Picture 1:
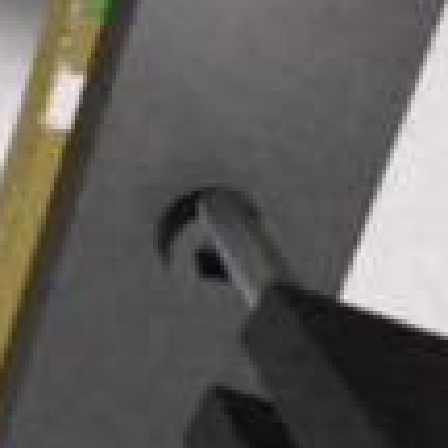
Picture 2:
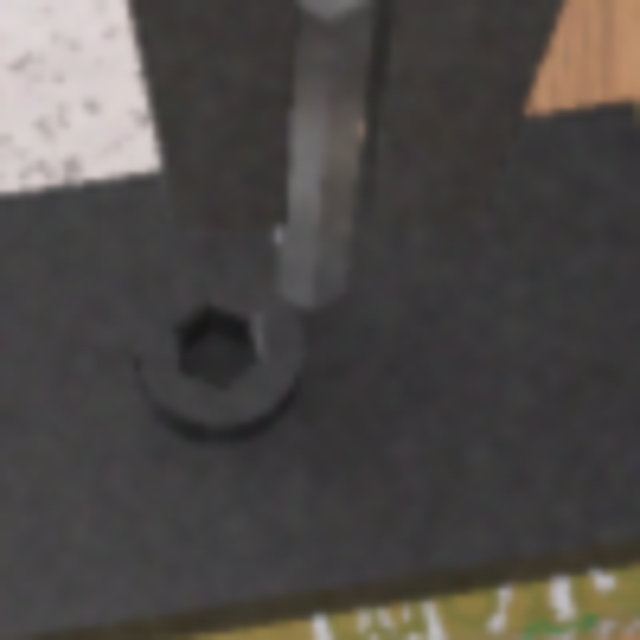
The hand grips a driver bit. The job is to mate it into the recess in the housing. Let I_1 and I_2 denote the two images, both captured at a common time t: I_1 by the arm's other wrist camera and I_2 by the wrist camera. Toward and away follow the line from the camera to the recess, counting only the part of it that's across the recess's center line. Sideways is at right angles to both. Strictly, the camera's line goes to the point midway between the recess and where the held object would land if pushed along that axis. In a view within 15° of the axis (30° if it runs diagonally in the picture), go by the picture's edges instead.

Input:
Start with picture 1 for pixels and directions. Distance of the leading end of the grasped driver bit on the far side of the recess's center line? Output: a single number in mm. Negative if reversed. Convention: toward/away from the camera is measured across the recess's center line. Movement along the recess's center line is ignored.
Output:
-5.4

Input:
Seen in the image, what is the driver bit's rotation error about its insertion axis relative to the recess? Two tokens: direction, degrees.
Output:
clockwise 9

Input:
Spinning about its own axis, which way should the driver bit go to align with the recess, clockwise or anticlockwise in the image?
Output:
It should go anticlockwise.
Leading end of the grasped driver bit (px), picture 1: [219, 205]
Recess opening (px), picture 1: [222, 257]
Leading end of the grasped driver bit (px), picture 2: [310, 277]
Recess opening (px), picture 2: [219, 343]
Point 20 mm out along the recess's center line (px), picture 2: [227, 214]
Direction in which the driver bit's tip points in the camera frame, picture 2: [0.02, 0.42, 0.91]
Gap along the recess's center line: 1.6 mm
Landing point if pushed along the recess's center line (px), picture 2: [309, 286]
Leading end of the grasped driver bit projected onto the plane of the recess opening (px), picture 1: [213, 196]
